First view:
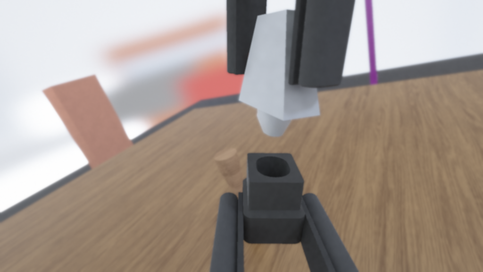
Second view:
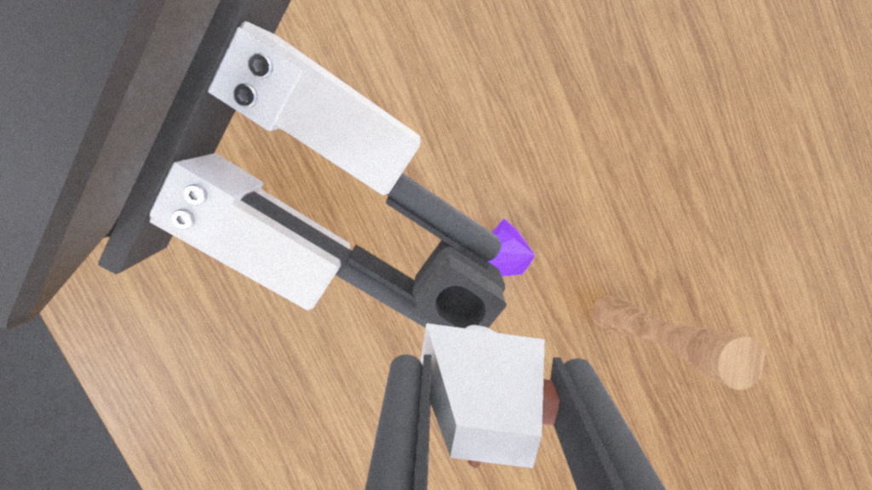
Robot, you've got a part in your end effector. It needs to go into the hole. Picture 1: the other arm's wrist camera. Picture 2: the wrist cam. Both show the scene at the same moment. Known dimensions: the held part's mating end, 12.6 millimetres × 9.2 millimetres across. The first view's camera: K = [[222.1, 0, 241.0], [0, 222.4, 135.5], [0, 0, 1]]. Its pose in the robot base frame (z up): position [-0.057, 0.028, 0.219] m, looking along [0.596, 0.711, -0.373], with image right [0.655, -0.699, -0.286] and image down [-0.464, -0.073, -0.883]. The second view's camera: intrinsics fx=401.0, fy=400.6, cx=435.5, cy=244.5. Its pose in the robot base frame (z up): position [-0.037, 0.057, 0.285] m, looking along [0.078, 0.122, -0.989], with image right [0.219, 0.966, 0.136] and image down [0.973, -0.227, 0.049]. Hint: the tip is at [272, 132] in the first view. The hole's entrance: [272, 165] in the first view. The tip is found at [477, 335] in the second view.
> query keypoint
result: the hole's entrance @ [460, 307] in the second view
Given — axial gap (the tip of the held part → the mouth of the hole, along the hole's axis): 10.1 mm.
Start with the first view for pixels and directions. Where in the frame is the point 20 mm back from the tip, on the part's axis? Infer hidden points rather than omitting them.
[276, 71]
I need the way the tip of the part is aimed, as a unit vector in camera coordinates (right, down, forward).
[-0.01, 0.93, 0.36]
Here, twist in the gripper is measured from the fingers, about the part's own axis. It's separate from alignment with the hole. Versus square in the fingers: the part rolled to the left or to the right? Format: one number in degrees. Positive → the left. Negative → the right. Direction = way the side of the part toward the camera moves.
7
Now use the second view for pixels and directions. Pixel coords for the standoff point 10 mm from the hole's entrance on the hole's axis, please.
[462, 326]
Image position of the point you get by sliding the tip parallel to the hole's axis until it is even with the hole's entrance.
[474, 316]
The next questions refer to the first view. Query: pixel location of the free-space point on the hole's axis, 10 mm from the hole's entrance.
[274, 138]
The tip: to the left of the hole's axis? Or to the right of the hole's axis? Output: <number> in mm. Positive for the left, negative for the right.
0.7
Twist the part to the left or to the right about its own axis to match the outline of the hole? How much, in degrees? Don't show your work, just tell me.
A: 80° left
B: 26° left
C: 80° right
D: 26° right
B
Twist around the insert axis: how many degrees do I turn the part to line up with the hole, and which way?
26°, clockwise
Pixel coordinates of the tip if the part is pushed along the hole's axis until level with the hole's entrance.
[270, 159]
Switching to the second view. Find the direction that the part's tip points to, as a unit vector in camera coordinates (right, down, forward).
[0.01, -0.31, 0.95]
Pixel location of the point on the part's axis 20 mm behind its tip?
[485, 387]
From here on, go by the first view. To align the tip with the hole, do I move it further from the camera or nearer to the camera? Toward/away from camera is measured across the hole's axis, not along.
Nearer
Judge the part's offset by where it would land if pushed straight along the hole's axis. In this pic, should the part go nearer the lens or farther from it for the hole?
Nearer
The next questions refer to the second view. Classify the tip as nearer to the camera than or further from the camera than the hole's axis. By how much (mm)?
3.1 mm further
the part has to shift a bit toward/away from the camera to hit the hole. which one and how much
toward, 3.1 mm
